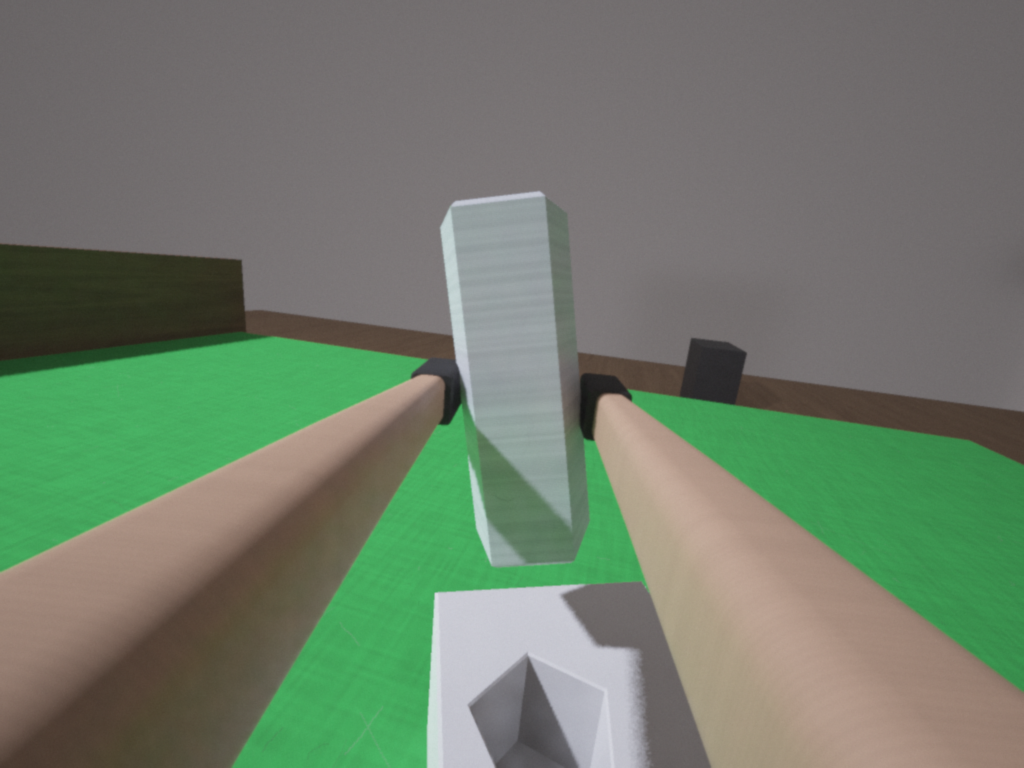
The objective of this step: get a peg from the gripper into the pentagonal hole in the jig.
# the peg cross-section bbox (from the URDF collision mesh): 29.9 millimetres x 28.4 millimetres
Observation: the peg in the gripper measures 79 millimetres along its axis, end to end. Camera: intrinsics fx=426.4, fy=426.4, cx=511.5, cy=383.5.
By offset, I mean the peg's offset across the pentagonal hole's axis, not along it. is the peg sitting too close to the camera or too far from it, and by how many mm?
too far from the camera, 24.6 mm
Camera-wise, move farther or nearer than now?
Nearer
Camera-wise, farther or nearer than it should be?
Farther
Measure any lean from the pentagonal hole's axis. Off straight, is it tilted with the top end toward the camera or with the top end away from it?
Top away
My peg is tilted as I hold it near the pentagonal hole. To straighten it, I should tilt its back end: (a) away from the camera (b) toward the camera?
b
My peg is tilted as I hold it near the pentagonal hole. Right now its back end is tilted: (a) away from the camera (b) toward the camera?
a
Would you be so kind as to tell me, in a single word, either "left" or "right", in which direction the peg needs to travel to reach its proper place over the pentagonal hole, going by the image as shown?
right
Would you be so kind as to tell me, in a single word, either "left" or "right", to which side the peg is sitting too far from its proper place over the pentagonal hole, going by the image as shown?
left
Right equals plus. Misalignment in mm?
-8.1 mm
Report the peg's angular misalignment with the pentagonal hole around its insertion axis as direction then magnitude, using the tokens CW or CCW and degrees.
CW 13
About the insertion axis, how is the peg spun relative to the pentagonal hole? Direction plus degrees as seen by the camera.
CW 13°
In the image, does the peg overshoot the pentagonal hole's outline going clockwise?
Yes.
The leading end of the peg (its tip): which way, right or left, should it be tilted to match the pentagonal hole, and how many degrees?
Left, 12°
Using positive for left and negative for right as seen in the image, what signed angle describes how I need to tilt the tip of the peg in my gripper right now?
12°
